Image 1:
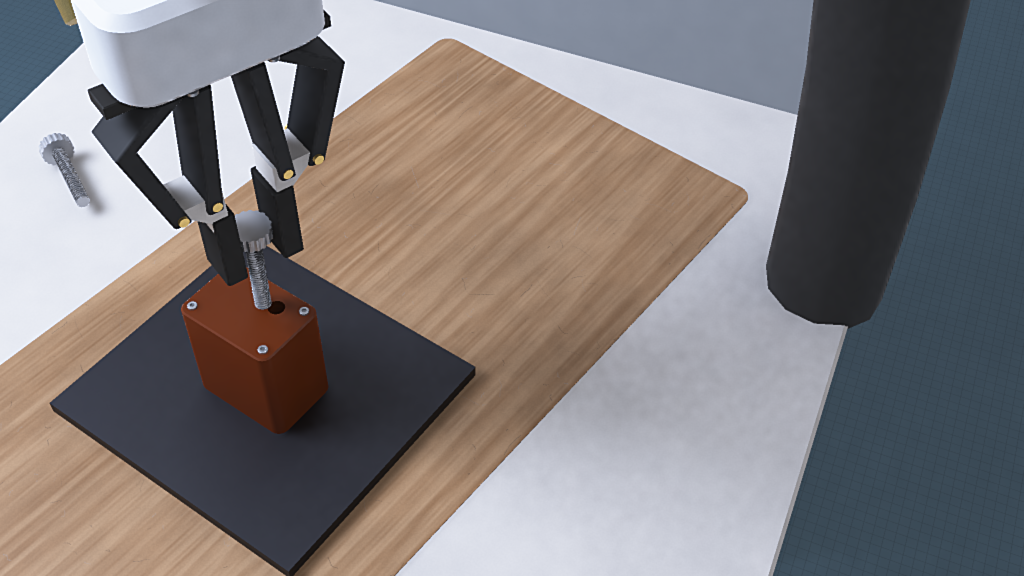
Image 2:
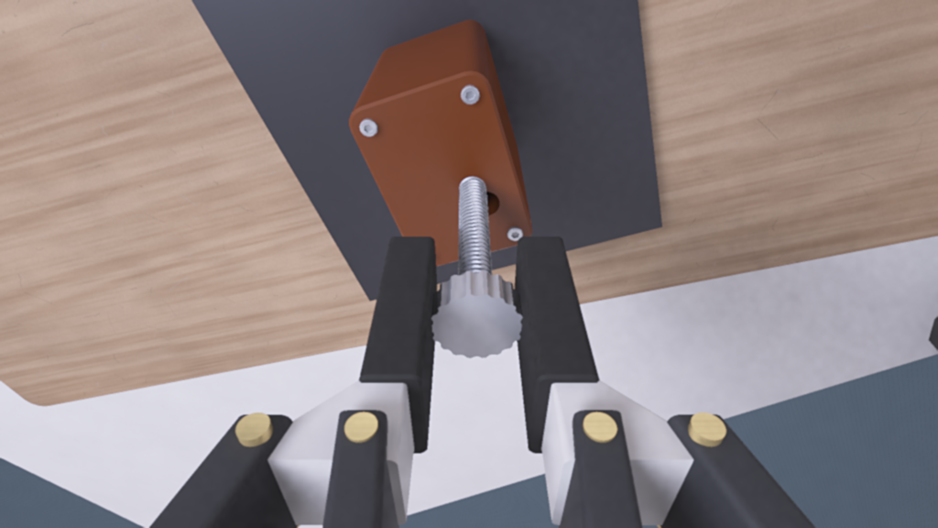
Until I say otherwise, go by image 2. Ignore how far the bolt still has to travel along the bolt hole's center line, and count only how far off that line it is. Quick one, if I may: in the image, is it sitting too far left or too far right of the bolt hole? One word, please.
left
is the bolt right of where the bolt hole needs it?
no
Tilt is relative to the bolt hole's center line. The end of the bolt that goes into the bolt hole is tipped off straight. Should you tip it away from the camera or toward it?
away
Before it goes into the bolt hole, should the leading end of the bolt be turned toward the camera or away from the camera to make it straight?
away
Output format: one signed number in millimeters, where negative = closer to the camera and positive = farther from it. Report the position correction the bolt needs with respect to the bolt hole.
5.7
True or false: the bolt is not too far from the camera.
True
